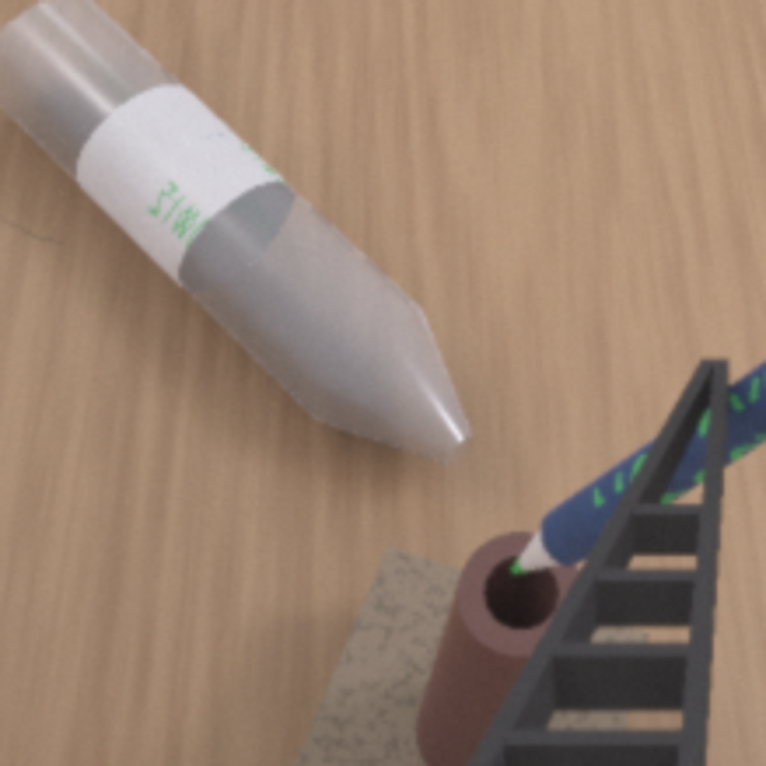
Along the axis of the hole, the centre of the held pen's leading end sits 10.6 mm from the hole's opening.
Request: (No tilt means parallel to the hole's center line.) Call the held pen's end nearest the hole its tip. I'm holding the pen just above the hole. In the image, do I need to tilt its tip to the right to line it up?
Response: Yes
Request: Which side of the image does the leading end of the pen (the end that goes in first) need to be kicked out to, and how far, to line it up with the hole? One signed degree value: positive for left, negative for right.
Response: -22°
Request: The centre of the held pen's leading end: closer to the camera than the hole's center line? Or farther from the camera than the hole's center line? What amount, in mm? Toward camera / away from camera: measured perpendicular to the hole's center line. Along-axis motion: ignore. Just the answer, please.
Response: 2.7 mm closer
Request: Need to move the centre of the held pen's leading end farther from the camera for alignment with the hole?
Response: Yes
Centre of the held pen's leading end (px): (514, 570)
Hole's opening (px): (521, 592)
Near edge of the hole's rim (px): (508, 627)
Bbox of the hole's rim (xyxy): [483, 555, 559, 630]
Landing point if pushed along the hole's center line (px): (501, 606)
